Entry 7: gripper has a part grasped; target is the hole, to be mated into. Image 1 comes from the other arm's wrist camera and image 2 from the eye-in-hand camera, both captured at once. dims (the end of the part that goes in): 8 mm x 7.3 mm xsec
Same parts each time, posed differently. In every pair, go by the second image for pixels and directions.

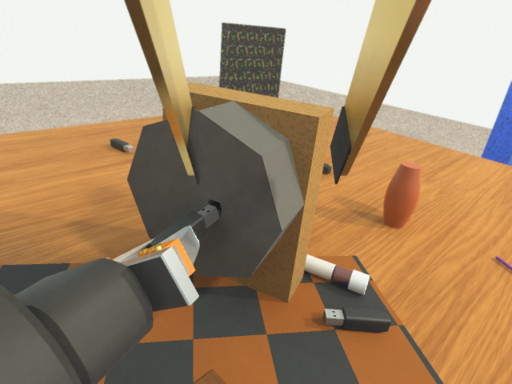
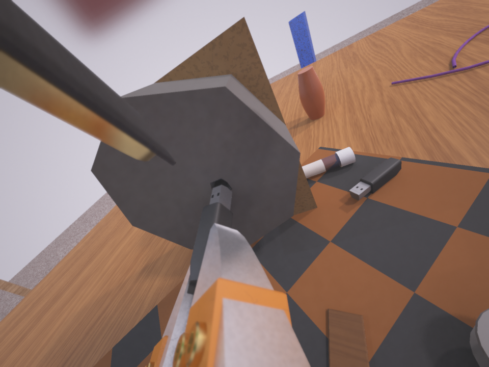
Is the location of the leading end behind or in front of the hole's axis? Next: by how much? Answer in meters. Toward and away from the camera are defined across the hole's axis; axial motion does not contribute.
0.001 m behind

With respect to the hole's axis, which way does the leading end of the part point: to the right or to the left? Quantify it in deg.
0.2 degrees right

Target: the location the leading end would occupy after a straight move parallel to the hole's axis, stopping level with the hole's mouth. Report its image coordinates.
(222, 188)

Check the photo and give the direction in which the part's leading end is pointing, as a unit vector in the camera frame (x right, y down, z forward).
[0.05, -0.77, 0.64]

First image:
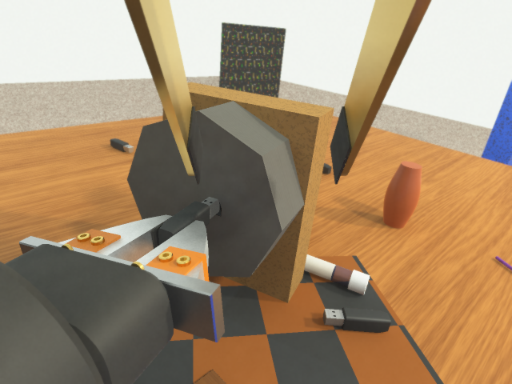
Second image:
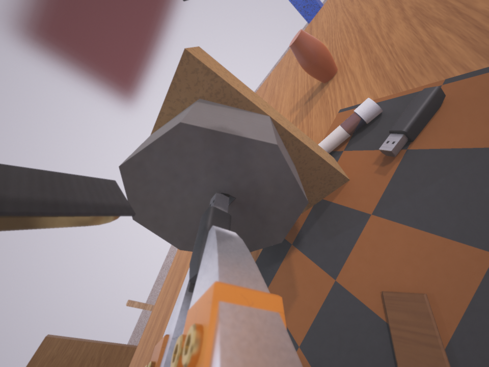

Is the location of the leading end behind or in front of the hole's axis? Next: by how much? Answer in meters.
0.002 m in front

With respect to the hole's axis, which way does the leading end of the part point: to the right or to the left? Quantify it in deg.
0.5 degrees left

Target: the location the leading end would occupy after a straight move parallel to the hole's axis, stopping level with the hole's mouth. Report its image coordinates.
(219, 196)

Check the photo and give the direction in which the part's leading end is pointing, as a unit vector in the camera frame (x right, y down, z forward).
[0.01, -0.62, 0.79]

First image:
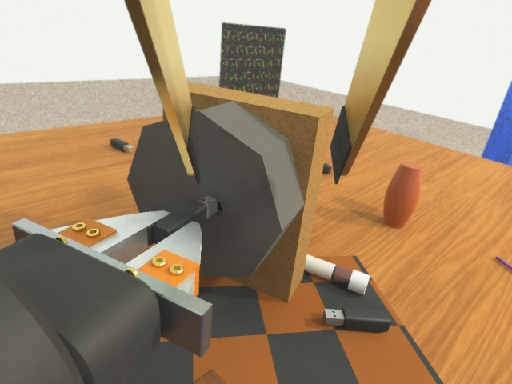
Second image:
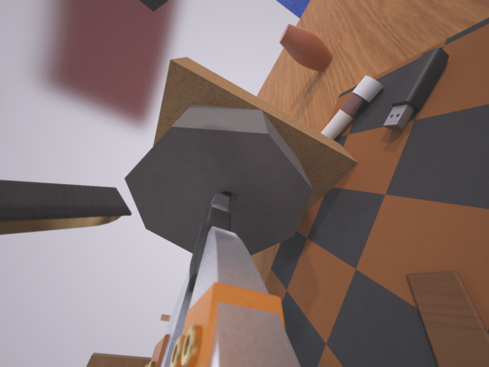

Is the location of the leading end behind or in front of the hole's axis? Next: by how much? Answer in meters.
0.001 m in front

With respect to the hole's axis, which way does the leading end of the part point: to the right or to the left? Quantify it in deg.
0.8 degrees right

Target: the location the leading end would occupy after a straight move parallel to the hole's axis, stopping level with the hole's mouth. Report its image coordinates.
(220, 195)

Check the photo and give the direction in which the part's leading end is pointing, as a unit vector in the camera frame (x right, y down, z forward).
[0.02, -0.61, 0.79]

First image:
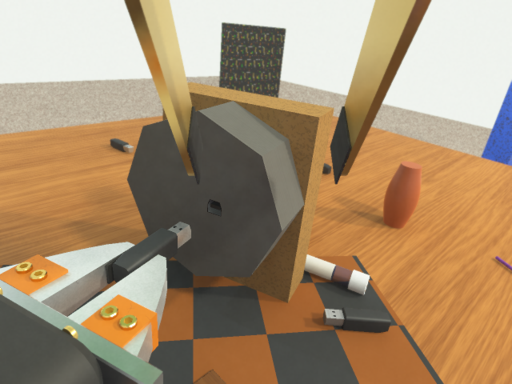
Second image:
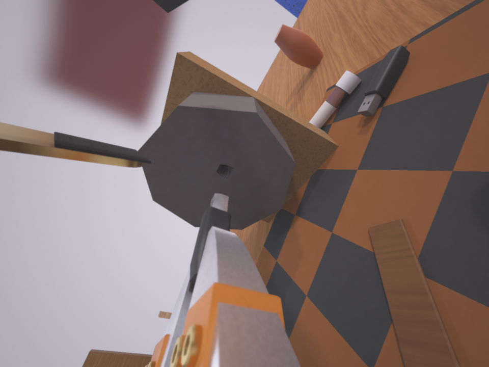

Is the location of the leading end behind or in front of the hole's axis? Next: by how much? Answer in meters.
0.000 m

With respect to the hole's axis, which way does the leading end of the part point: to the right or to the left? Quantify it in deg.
0.0 degrees

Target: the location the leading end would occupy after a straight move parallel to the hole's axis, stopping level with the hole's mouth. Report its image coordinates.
(224, 170)

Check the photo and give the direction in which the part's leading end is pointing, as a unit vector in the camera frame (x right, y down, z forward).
[0.01, -0.62, 0.79]
